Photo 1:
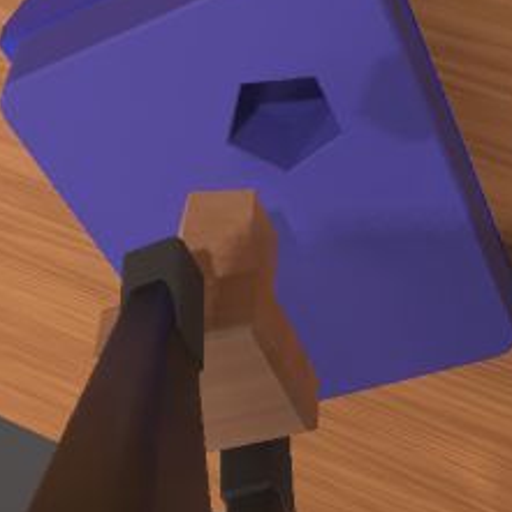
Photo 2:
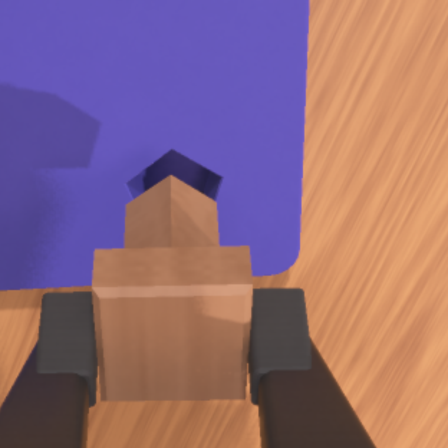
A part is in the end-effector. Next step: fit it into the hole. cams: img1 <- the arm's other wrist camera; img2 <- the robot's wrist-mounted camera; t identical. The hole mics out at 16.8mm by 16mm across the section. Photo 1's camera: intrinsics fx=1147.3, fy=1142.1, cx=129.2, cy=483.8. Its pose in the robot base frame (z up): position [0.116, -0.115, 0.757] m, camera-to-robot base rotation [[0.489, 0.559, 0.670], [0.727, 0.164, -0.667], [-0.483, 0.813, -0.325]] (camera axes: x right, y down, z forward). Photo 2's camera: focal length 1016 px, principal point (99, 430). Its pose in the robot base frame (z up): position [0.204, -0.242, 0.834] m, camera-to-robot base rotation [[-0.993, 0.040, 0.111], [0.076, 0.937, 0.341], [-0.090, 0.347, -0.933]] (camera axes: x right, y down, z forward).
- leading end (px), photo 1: (225, 225)
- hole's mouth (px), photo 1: (283, 124)
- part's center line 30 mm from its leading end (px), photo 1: (208, 386)
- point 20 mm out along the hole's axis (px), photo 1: (275, 215)
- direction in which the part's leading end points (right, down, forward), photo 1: [0.12, -0.80, 0.59]
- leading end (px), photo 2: (171, 215)
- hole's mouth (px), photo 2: (174, 194)
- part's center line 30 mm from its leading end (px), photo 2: (172, 339)
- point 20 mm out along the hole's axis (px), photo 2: (174, 261)
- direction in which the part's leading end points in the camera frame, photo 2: [0.04, -0.72, 0.69]
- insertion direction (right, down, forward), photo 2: [0.05, -0.72, 0.70]
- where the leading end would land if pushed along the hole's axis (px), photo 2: (171, 155)
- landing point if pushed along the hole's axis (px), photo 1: (234, 142)
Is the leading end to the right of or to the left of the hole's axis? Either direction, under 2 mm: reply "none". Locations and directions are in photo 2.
none
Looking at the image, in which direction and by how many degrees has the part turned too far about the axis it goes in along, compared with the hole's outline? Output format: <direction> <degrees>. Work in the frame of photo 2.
clockwise 2.8
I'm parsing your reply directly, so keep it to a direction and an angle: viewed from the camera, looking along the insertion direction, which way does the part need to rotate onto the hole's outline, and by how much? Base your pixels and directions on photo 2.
counterclockwise 2.8°
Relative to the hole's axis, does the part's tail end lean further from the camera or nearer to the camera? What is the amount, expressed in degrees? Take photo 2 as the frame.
further, 0.5°
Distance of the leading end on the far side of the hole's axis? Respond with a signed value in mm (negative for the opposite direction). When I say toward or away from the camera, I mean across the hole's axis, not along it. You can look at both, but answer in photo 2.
-7.8
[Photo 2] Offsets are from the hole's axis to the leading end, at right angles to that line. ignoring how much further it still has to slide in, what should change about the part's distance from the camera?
make it farther
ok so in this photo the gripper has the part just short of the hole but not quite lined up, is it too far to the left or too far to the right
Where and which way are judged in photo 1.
too far to the left
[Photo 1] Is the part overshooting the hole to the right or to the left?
left
